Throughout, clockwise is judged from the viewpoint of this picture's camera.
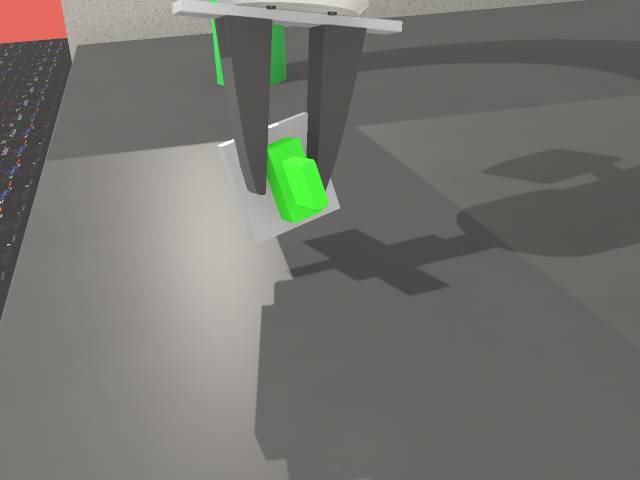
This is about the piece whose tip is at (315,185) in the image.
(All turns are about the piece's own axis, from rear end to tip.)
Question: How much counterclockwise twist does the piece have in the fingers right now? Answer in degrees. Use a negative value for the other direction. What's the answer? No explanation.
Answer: 21.8
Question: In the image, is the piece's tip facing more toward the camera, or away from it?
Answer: toward
